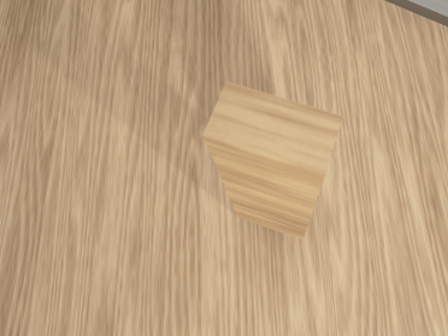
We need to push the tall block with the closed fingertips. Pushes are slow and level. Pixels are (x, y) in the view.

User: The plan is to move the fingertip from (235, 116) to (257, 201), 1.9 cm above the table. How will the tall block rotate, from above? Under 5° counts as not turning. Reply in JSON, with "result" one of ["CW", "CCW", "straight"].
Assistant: {"result": "CCW"}
